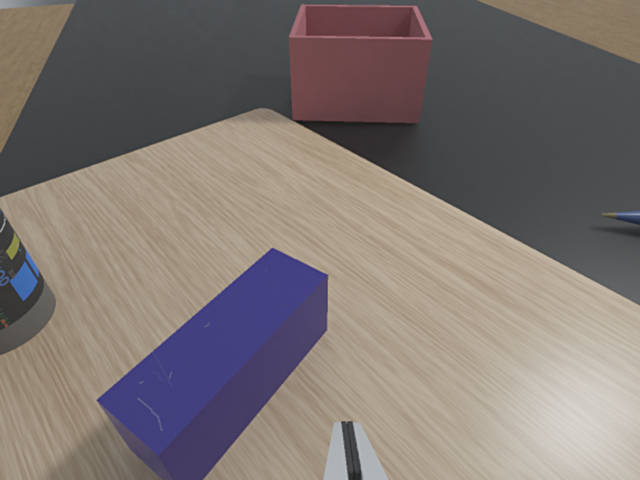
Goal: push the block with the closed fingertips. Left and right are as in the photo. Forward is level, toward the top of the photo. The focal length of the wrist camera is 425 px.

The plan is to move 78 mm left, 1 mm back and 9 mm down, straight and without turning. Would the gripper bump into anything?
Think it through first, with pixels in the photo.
Path of the gripper's tip: (346, 433) to (137, 448)
Height above the table: 23 mm to 14 mm
After 46 mm, a finger hits the block at (210, 432).
Answer: Yes

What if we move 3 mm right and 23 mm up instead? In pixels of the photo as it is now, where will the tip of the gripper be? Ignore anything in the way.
(359, 402)

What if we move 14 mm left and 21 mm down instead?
(309, 458)

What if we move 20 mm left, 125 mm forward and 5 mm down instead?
(303, 226)

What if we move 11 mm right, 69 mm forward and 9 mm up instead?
(363, 278)
